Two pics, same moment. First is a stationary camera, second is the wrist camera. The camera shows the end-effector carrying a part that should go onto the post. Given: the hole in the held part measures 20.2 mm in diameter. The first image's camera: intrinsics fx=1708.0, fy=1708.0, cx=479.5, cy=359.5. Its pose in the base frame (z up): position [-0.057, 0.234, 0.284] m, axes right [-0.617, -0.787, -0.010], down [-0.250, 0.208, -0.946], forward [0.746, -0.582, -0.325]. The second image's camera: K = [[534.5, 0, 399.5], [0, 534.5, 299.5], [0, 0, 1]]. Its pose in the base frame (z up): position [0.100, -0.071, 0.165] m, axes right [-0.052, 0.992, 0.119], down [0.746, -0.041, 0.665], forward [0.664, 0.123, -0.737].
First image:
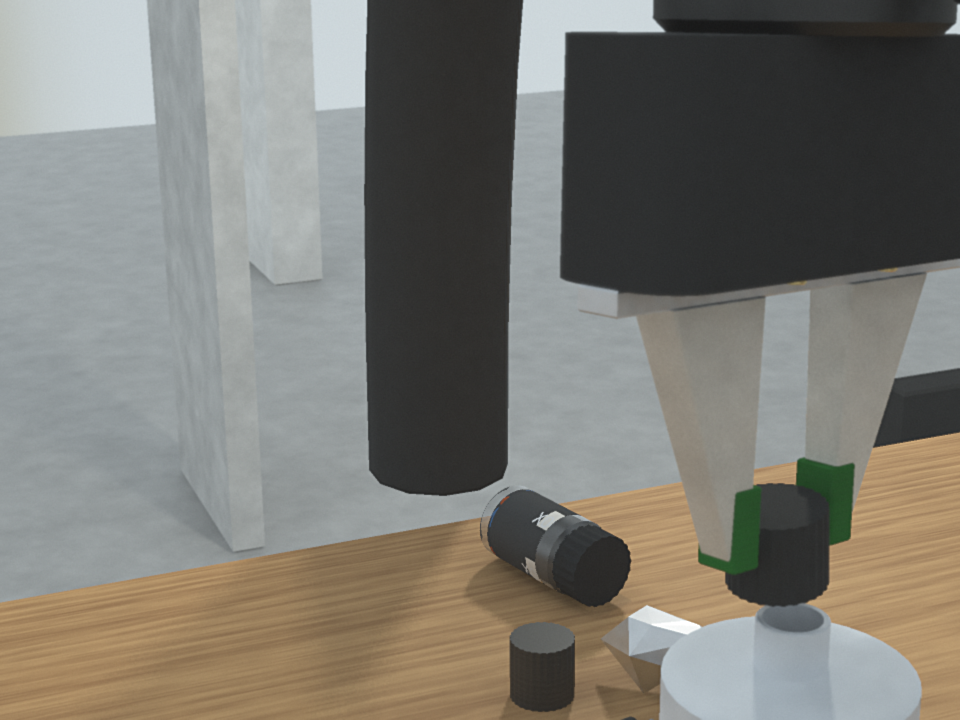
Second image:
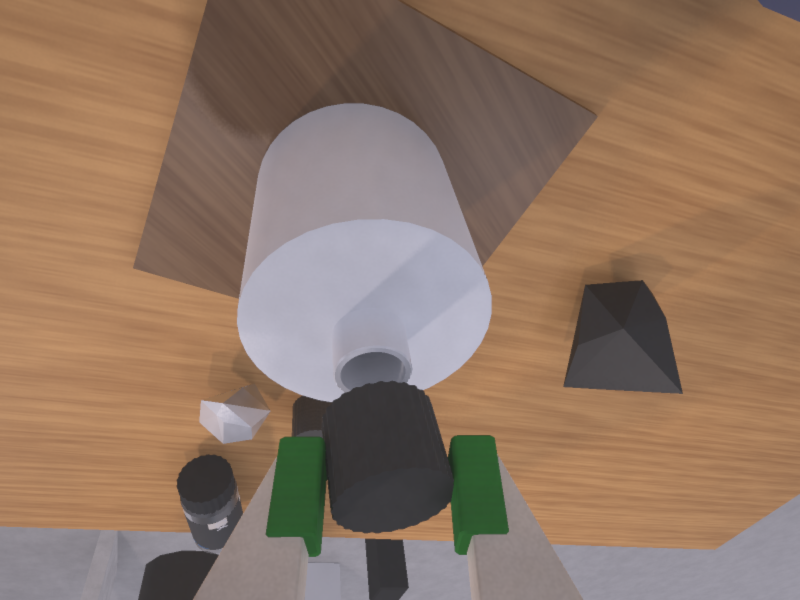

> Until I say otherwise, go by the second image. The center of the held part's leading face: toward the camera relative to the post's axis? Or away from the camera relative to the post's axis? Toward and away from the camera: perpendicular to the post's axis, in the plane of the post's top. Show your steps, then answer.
The second image: leading end at [377, 417], post at [373, 374]
The first image: leading end at [776, 581], post at [793, 617]
Let g be the gap along the axis, d the offset away from the second image's camera, and s the offset to the right in the second image
s ≈ -0.1 mm
In the second image it looks 9.9 mm out along the axis: 0.76 g + 0.64 d = 9.9
In the first image it looks -4.5 mm across the axis (right is positive): -0.81 d - 0.58 s = -4.5
Solving: g = 8.3 mm, d = 5.6 mm
Answer: away
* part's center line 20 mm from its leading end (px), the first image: [776, 509]
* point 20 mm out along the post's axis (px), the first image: [797, 545]
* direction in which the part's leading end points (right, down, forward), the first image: [0.07, 0.93, 0.37]
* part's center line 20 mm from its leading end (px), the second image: [393, 498]
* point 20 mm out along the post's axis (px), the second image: [381, 448]
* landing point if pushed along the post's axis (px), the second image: [374, 389]
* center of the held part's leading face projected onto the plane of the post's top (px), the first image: [775, 610]

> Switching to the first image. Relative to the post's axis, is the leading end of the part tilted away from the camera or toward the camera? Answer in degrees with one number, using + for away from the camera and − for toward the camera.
+3

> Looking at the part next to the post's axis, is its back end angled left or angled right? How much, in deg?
left, 3°

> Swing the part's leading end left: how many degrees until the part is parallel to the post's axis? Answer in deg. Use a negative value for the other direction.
+3
